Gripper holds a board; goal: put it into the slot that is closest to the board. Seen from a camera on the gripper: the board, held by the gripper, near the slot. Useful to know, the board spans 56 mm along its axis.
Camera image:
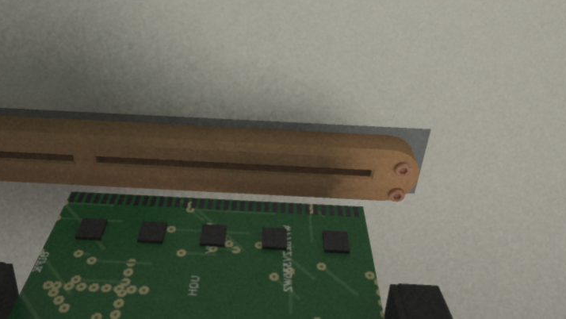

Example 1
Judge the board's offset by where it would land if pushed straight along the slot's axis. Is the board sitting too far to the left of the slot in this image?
Yes

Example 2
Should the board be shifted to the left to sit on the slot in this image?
No

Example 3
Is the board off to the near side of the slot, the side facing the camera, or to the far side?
far

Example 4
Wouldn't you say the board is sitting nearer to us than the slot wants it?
No
